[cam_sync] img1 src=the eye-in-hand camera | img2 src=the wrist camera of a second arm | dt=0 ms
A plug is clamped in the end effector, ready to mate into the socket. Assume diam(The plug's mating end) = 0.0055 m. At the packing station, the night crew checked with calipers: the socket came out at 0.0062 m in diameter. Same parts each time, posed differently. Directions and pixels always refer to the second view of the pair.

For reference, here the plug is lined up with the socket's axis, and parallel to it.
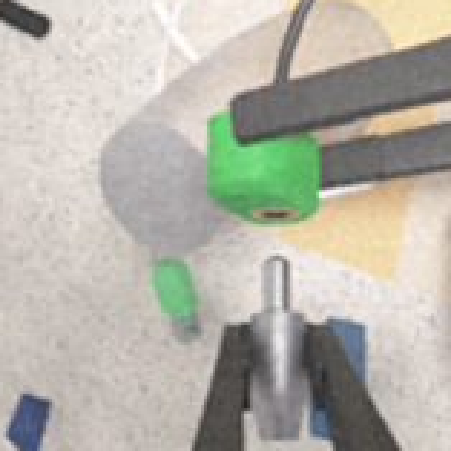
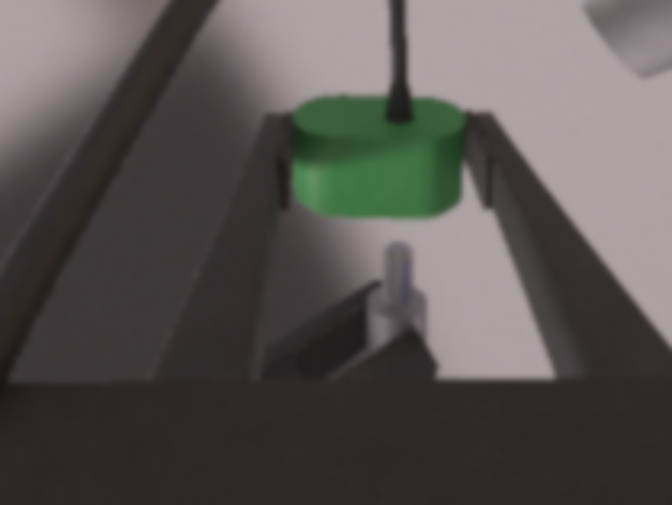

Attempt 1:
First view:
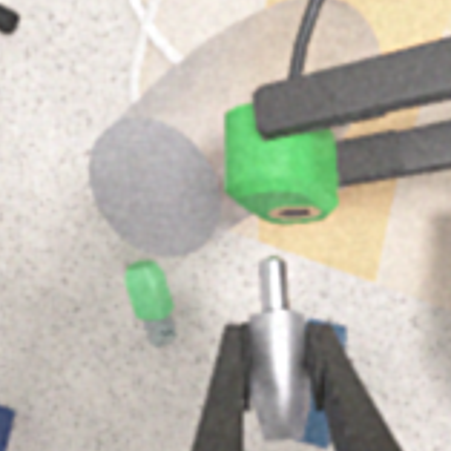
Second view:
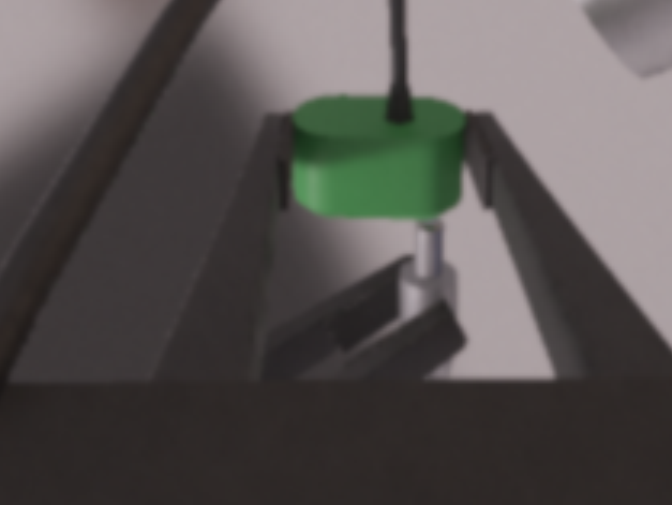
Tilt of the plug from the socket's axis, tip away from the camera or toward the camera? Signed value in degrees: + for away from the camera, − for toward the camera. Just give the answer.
2
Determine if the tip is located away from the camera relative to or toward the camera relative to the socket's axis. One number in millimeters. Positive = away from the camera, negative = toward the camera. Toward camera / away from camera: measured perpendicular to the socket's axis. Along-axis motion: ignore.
6.6
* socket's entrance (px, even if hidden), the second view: [398, 202]
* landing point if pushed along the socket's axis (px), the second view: [430, 184]
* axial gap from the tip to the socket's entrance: 7.0 mm

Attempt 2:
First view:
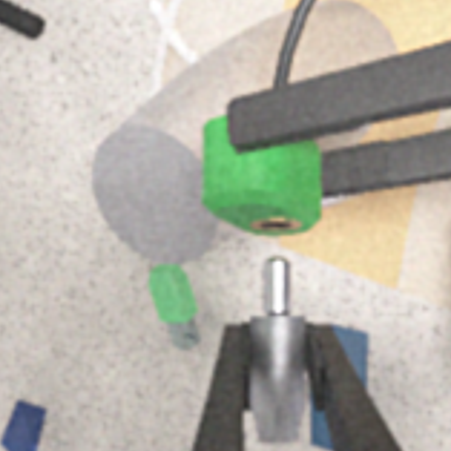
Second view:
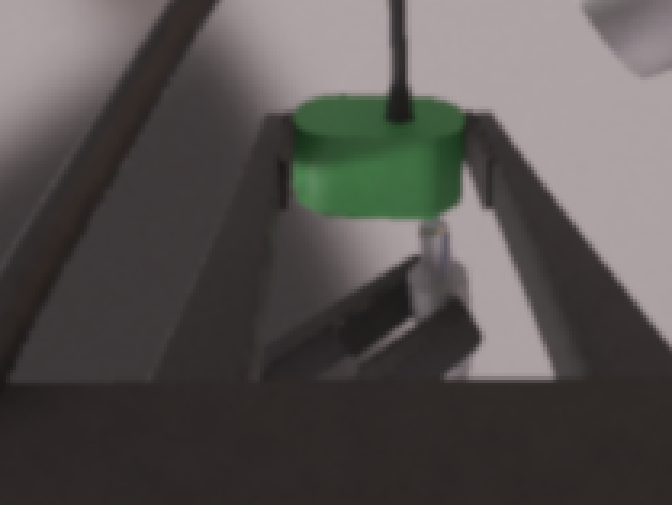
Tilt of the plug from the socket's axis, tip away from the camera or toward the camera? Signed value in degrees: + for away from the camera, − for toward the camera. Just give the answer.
-3
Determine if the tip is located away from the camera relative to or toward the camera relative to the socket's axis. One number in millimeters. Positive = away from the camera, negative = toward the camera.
2.1
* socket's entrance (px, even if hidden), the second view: [398, 202]
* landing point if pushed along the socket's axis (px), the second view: [433, 197]
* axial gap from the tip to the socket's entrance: 5.0 mm

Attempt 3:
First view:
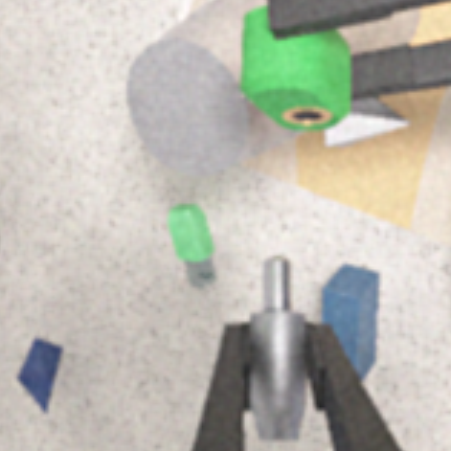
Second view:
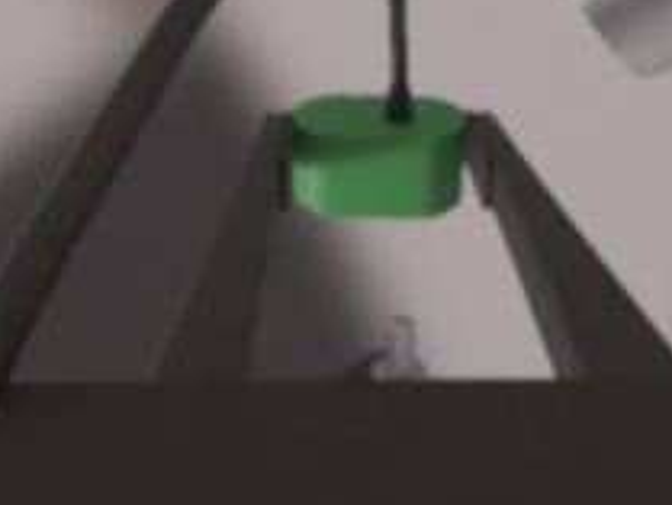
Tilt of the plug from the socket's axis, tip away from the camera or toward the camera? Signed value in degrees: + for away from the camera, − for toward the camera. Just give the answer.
2
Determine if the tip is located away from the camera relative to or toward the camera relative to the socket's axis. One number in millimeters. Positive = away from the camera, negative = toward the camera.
6.1
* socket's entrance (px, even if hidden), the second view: [398, 202]
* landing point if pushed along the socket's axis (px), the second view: [402, 185]
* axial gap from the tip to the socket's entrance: 28.3 mm

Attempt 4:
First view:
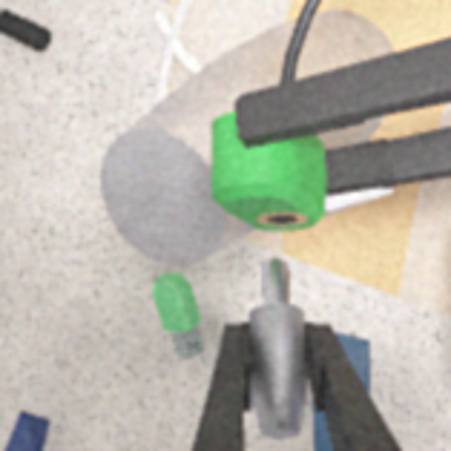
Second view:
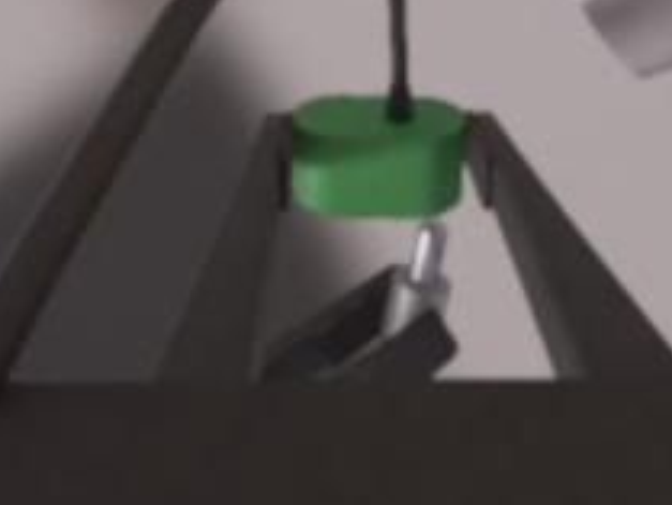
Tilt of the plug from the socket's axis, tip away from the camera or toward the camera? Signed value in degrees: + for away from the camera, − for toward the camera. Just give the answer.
5
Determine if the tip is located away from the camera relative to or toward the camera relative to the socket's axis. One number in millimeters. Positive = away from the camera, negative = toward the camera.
4.1
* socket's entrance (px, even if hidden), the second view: [398, 202]
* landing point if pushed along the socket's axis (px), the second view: [435, 191]
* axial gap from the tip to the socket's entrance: 6.5 mm

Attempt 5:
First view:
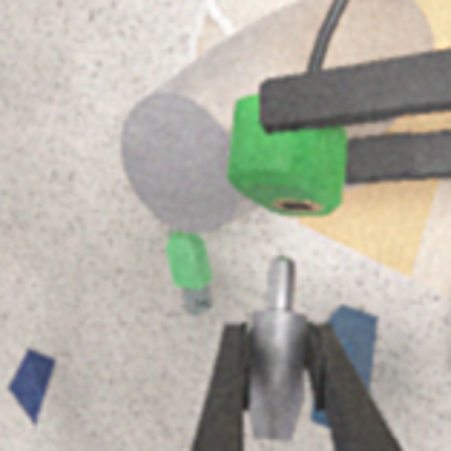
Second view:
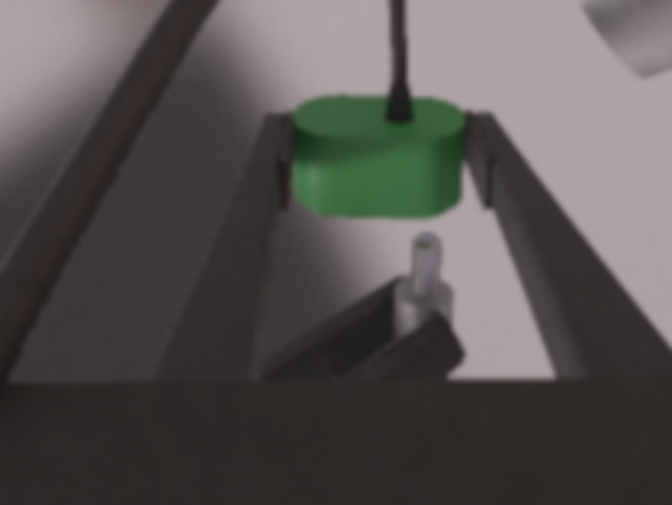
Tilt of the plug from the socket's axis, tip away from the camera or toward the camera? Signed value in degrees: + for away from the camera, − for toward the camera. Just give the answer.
2
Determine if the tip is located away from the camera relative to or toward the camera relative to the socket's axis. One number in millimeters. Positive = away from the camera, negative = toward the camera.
4.1
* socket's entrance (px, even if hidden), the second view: [398, 202]
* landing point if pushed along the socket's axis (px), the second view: [428, 191]
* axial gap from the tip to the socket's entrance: 9.1 mm
